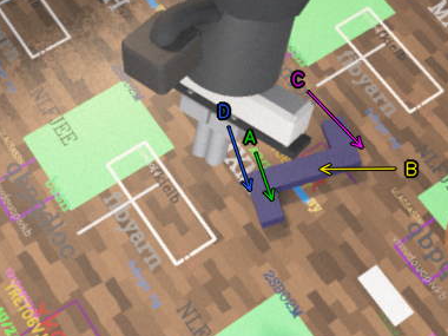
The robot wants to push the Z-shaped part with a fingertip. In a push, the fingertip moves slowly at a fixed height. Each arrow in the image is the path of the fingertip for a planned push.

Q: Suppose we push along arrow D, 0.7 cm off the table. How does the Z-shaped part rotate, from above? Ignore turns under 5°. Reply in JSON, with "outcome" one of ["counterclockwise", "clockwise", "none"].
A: {"outcome": "counterclockwise"}

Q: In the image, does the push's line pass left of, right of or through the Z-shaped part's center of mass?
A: Left of it

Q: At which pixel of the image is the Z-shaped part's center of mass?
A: (303, 170)

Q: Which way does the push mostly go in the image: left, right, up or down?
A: down
